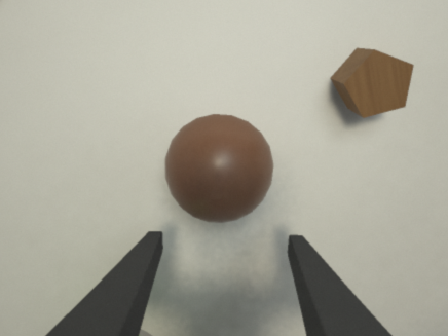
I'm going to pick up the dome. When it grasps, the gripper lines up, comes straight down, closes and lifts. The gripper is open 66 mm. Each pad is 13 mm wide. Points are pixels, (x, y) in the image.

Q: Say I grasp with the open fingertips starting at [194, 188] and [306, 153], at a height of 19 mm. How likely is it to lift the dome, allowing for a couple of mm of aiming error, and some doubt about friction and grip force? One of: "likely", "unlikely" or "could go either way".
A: unlikely
